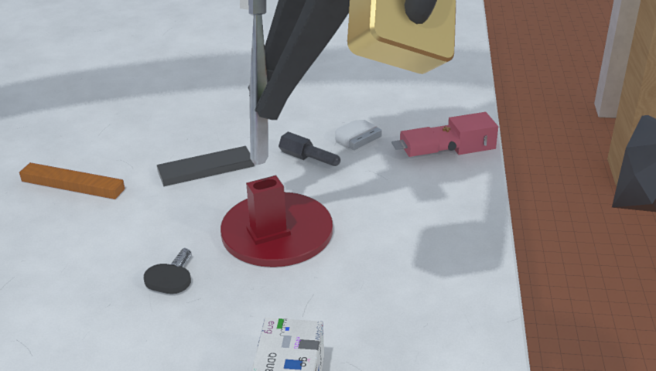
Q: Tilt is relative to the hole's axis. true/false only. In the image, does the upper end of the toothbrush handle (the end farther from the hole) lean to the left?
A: false
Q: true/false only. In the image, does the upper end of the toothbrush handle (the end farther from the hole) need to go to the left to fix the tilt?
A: true
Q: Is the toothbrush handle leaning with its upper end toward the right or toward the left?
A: Its upper end is leaning toward the right.
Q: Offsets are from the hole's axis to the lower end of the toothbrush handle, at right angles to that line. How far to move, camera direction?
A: 2.4 mm toward the camera.
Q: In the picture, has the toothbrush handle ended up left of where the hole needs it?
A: Yes
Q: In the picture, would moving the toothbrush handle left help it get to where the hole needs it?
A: No
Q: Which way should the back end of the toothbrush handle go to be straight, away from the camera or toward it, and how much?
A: Toward the camera, 16 degrees.
